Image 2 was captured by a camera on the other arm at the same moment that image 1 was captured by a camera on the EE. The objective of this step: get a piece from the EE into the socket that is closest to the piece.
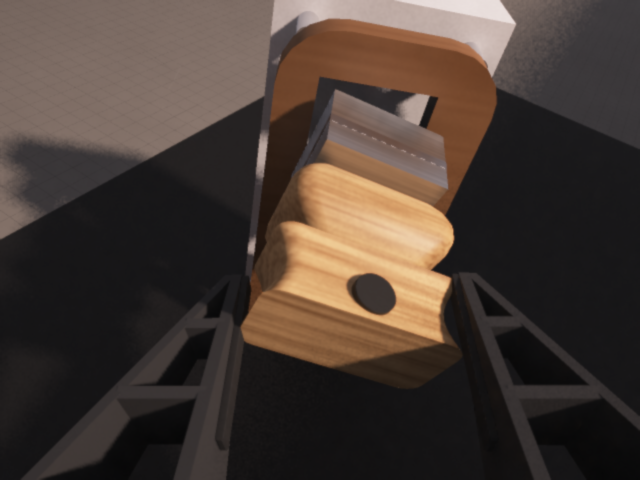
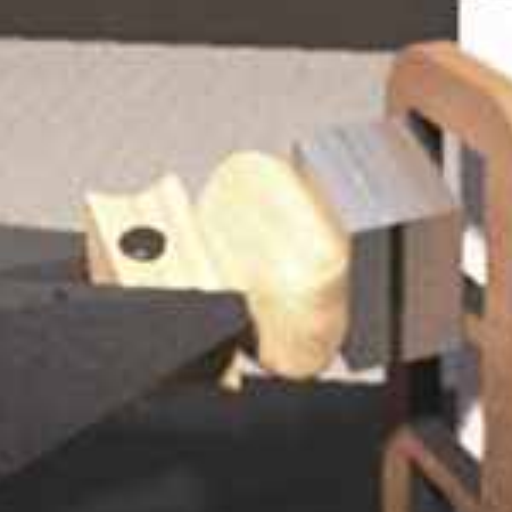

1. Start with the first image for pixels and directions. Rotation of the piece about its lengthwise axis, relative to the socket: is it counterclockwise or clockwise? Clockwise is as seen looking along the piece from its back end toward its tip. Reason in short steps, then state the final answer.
Across its tip, its midline runs from (314, 133) to (409, 172)
Matched to the socket, that would run from (311, 142) to (414, 163)
So it's rolled about 13° clockwise
So: Clockwise

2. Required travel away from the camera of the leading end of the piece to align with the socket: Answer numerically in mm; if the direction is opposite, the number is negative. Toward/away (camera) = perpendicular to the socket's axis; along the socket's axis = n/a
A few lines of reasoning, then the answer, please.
The first image: tip at (363, 153), socket at (365, 138)
The second image: tip at (432, 229), socket at (444, 210)
Let g be the gap along the axis, d the offset away from the first image's camera, and s the offset to the right in the first image
s ≈ -0.7 mm
In the first image it looks 3.2 mm out along the axis: 0.55 g + 0.84 d = 3.2
In the second image it looks 2.3 mm out along the axis: 0.91 g + 0.05 d - 0.41 s = 2.3
Solving: g = 2.1 mm, d = 2.4 mm
So: -2.4

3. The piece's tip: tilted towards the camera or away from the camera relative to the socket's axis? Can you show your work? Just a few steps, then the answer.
Tip at (363, 153)
30 mm back along its center line: (355, 252)
If it were straight, that would be at (371, 246)
The difference has a component of 5.7 px away from the camera
At about 3.68 px/mm, that's 5.7 / 3.68 = 1.5 mm
Its back end leans asin(1.5 / 30) = 3° that way, so its tip points towards the camera
So: Towards

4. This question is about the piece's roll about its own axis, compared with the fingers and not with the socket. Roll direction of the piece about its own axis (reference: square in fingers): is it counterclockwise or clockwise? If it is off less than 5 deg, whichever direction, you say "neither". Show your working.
Across its tip, its midline runs from (314, 133) to (409, 172)
Square in the fingers, that would run from (311, 150) to (416, 155)
So it's rolled about 25° clockwise
So: Clockwise

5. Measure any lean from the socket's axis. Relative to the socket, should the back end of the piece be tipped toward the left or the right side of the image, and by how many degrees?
Toward the right side, 6 degrees

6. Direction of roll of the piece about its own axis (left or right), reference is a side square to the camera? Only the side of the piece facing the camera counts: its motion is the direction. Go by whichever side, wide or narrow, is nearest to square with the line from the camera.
Right

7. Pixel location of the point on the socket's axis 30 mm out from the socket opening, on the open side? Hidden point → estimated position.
(373, 228)

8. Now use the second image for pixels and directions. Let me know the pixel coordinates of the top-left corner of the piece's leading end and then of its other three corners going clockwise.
(404, 120), (465, 208), (462, 341), (403, 247)

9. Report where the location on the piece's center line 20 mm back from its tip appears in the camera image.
(307, 256)

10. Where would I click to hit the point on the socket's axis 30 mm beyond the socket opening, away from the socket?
(260, 242)

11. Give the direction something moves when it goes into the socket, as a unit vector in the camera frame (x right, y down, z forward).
[0.93, -0.11, 0.36]

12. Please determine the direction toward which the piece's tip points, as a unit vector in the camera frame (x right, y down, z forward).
[0.95, -0.17, 0.26]

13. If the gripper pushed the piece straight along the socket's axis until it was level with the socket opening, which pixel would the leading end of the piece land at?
(445, 226)

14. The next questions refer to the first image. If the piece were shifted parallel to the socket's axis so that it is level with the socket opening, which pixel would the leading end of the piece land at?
(363, 148)

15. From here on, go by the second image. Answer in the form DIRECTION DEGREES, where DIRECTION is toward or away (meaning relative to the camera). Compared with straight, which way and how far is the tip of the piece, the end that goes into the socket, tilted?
toward 6

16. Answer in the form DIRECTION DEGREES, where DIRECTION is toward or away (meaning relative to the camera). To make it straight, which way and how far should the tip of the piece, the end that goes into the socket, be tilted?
away 6
